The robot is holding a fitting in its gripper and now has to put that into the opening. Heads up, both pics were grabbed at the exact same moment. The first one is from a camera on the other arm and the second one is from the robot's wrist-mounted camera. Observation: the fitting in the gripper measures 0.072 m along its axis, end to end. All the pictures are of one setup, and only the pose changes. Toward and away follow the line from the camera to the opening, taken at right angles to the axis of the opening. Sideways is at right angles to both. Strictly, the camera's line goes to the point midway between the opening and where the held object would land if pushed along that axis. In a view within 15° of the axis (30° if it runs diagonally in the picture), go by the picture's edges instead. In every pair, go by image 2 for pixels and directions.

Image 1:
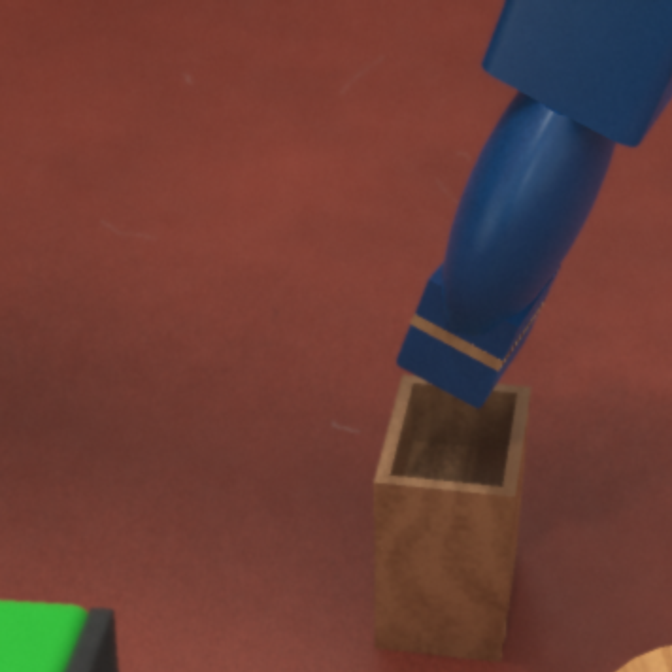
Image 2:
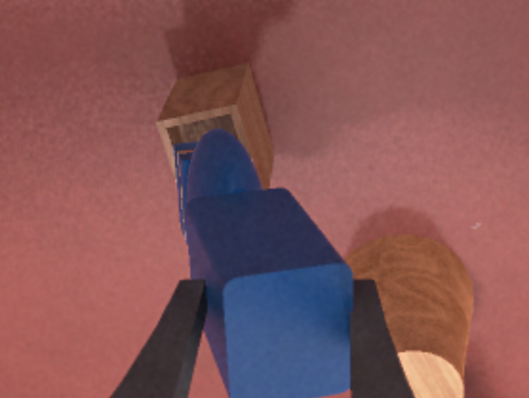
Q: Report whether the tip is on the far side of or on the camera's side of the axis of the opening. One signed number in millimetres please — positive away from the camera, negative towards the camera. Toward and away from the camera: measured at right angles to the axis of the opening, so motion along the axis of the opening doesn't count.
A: -1
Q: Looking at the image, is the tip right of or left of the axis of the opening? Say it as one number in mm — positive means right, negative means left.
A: 0
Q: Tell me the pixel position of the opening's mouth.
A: (212, 165)
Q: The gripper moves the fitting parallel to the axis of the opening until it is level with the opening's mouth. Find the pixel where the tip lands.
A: (211, 161)

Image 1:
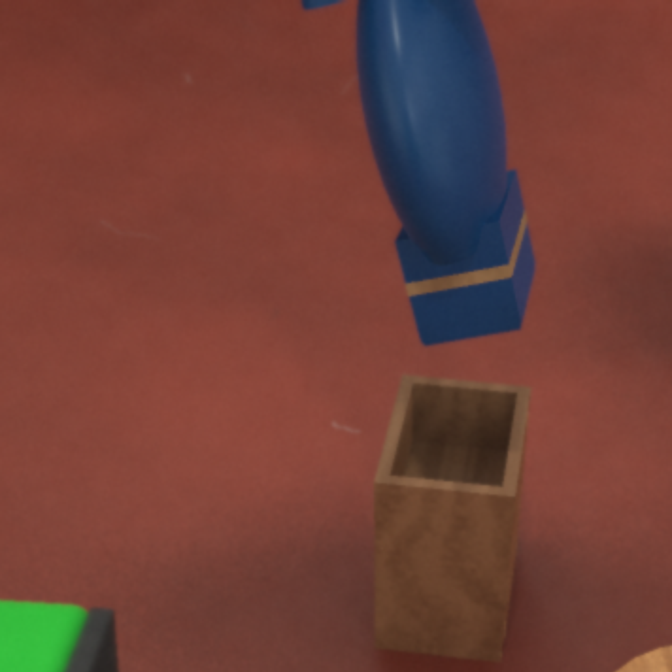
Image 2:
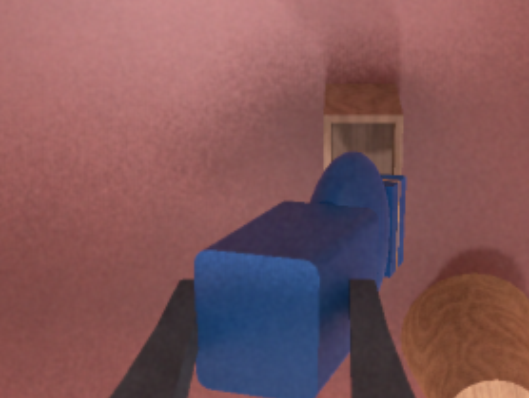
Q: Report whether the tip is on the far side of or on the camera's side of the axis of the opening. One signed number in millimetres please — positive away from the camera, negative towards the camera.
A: 4
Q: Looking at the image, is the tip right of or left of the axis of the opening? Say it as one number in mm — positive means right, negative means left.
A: 2
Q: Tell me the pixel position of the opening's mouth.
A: (362, 167)
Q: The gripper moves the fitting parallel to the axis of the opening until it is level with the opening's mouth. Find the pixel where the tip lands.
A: (374, 182)

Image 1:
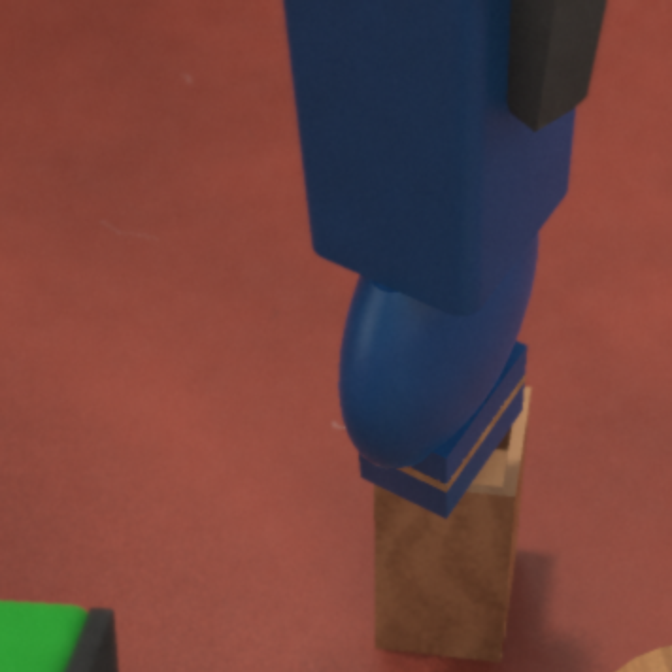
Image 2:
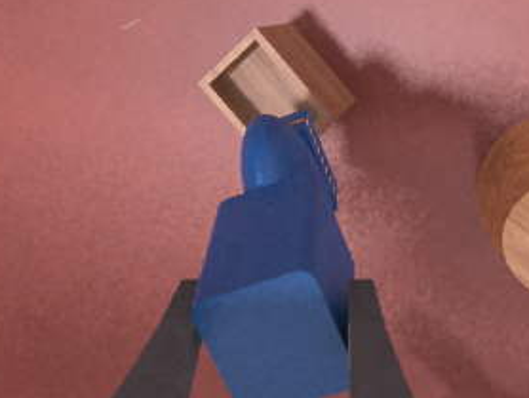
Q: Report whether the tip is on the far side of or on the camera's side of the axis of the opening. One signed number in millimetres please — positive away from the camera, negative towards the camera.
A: -3
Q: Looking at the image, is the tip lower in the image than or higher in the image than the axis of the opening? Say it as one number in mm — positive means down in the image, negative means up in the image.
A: 14
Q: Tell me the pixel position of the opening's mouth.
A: (263, 99)
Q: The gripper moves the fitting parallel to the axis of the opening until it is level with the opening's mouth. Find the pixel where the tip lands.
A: (304, 149)
